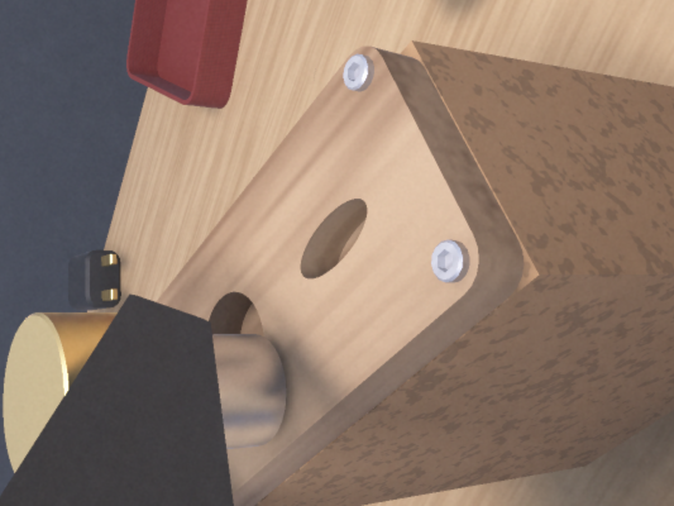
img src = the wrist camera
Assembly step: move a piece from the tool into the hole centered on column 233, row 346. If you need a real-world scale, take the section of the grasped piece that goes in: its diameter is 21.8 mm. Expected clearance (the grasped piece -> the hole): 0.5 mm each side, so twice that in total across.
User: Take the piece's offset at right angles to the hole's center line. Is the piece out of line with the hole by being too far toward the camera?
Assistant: Yes
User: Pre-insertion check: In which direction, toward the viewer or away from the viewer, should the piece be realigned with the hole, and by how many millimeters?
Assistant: Away from the viewer, 10.3 mm
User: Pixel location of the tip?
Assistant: (254, 389)
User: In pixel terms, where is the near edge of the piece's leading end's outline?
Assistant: (286, 390)
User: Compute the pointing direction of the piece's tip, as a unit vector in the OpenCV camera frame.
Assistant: [0.81, 0.07, 0.58]
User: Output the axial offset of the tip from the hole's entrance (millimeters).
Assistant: 1.8 mm
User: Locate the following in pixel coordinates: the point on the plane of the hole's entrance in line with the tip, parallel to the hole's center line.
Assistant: (261, 389)
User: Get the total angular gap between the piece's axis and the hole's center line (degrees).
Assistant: 1°
